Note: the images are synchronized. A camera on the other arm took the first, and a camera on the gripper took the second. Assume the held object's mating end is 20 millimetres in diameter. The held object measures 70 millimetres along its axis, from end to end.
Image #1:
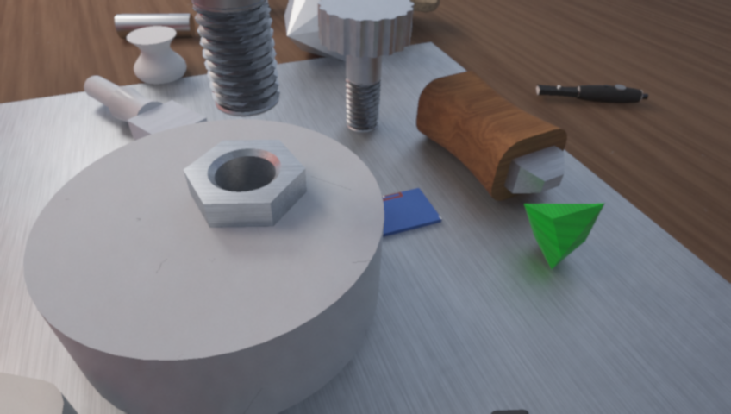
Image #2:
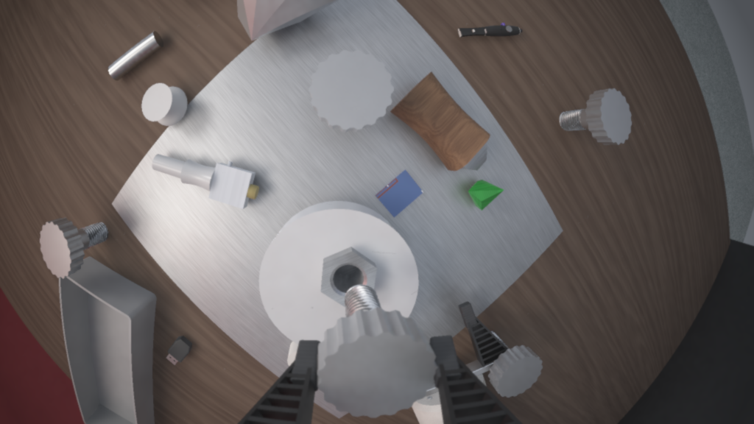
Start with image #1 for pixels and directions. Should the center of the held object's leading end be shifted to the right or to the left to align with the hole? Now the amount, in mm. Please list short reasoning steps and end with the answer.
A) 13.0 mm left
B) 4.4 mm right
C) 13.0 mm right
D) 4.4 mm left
Tip at [247, 100], hole at [244, 168]
Gap along the axis ≈ 27.6 mm
Pushed straight in, it lands at [258, 173]
Its miss has a component of 13.3 px to the right
Scale that way ≈ 2.99 px/mm
Offset = 13.3 / 2.99 = 4.4 mm
=> D
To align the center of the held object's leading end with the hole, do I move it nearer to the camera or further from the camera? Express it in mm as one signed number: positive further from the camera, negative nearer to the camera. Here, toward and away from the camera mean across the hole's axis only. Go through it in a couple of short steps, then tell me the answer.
Image #1: tip at [247, 100], hole at [244, 168]
Image #2: tip at [360, 298], hole at [348, 280]
Let g be the gap along the axis, d the offset away from image #1's camera, and s the offset to the right in image #1
s ≈ 4.5 mm
In image #1 it looks 20.2 mm out along the axis: 0.81 g + 0.59 d - 0.01 s = 20.2
In image #2 it looks 11.6 mm out along the axis: 0.39 g - 0.8 d - 0.46 s = 11.6
Solving: g = 27.6 mm, d = -3.6 mm
=> 3.6
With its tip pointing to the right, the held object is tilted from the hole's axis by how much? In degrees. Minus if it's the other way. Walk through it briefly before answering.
Tip at [247, 100]
20 mm back along its center line: [236, 36]
If it were straight, that would be at [237, 34]
The difference has a component of 1.1 px to the left
At about 3.74 px/mm, that's 1.1 / 3.74 = 0.3 mm
Its back end leans asin(0.3 / 20) = 1° that way, so its tip points to the right
=> 1
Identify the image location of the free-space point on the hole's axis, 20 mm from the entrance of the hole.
[235, 118]
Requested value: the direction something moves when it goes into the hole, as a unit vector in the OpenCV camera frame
[-0.02, 0.75, 0.66]
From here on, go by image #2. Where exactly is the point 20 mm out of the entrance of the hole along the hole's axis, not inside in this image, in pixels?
[350, 292]
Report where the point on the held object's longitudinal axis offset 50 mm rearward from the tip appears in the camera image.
[372, 350]
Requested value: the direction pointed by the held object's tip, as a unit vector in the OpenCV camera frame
[-0.15, -0.21, 0.97]
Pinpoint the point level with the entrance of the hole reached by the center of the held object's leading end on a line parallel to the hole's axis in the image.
[357, 280]
